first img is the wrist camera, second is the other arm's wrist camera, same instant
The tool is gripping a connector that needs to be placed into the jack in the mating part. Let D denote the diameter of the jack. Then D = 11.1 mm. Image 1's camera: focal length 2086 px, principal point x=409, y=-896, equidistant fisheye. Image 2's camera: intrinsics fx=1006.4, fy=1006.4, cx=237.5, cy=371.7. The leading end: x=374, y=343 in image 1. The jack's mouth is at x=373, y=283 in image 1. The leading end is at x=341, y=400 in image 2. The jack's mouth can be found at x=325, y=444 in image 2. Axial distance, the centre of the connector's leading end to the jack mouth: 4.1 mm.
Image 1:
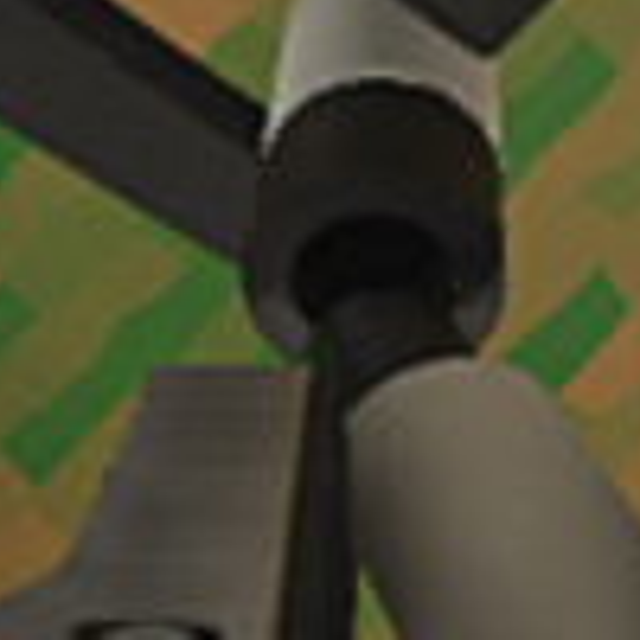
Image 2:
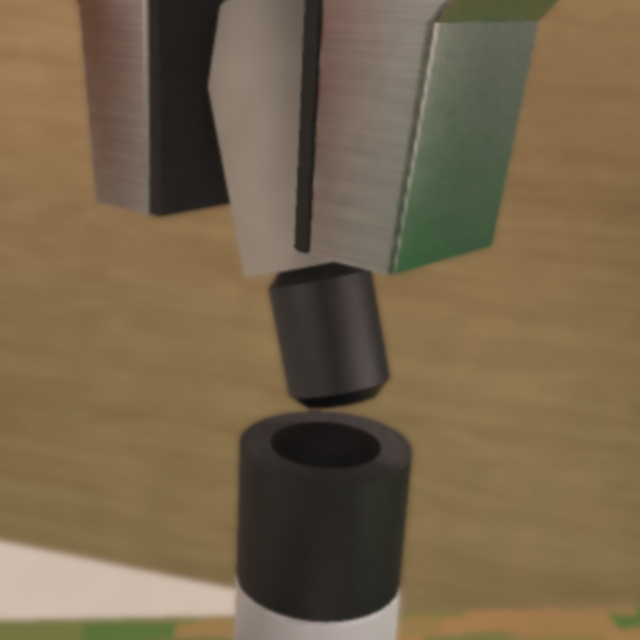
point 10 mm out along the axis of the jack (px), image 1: x=368, y=362
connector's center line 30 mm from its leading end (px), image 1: x=541, y=614
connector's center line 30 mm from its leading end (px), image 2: x=286, y=98
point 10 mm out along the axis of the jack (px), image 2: x=330, y=350
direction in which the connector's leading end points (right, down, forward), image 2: [0.19, 0.97, 0.12]
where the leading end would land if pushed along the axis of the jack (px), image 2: x=339, y=437
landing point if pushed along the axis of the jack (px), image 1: x=376, y=312
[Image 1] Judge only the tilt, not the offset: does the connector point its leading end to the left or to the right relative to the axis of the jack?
left
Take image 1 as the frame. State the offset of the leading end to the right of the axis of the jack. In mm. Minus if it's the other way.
0
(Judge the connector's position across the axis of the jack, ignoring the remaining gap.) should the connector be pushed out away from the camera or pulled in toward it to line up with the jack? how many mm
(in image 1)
pulled in toward the camera, 2 mm
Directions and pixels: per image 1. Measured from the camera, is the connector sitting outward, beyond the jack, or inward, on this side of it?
Outward
